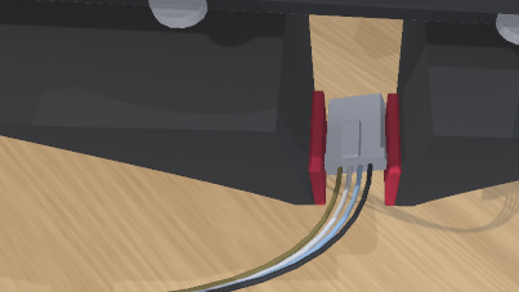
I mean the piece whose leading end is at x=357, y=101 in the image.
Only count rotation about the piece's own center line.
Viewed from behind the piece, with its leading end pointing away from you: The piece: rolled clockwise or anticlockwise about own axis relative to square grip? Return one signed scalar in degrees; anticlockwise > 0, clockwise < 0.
16
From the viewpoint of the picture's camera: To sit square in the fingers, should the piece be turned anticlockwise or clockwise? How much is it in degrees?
Clockwise, 16°
